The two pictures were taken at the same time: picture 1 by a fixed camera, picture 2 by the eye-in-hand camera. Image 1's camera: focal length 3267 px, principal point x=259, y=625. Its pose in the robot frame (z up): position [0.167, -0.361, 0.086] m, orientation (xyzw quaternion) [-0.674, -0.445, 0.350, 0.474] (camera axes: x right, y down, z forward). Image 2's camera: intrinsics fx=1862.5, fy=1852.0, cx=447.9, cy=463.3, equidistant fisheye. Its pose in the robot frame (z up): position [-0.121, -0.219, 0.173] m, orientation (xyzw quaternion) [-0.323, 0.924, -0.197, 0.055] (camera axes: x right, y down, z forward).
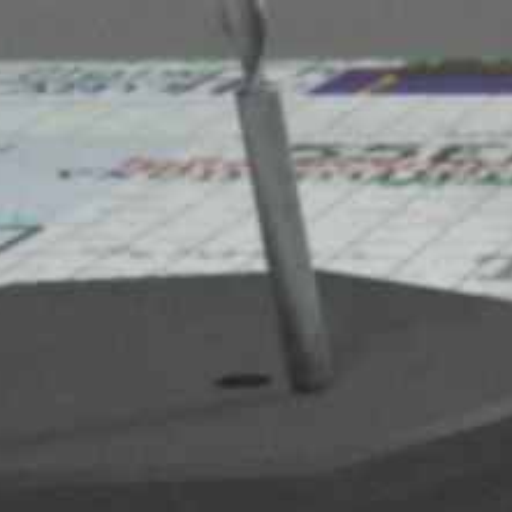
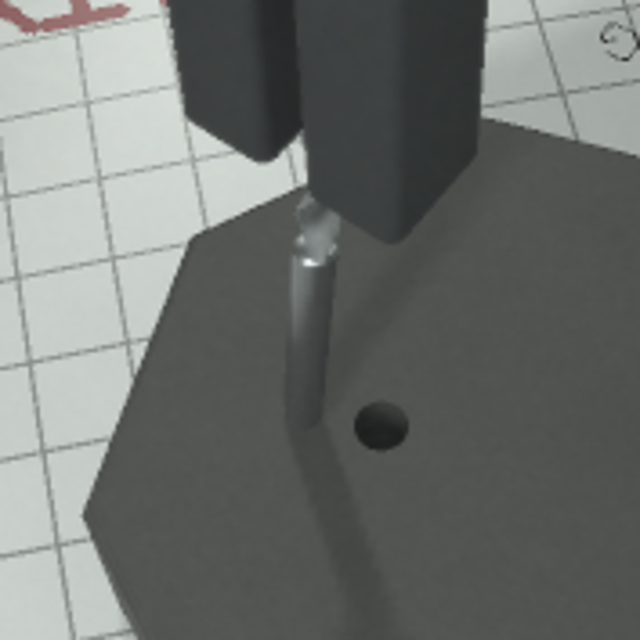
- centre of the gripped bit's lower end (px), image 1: x=312, y=386
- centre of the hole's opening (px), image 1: x=243, y=381
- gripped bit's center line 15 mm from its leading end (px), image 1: x=278, y=206
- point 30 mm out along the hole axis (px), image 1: x=223, y=8
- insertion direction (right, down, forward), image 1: [0.05, 0.95, 0.31]
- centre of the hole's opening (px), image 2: x=381, y=426
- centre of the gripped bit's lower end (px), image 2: x=302, y=415
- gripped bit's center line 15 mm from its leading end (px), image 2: x=309, y=317
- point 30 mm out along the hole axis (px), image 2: x=378, y=256
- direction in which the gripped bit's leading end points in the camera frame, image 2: [-0.11, 0.51, 0.85]
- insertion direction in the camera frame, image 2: [-0.03, 0.40, 0.92]
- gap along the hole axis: 0 mm
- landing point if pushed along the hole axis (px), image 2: x=302, y=416
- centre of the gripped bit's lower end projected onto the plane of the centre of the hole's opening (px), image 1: x=312, y=390
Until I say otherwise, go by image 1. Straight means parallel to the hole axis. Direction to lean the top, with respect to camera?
Away from the camera.
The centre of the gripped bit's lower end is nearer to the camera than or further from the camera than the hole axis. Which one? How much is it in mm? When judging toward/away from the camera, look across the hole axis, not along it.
4 mm nearer
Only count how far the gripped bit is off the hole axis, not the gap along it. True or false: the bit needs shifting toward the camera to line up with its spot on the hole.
False
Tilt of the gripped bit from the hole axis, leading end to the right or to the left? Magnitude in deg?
8° right
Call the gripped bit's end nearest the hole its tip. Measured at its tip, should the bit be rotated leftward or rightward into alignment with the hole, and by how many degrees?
Leftward, 8°
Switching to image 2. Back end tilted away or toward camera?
away
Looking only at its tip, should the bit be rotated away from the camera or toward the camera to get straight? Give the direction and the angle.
Away from the camera, 7°
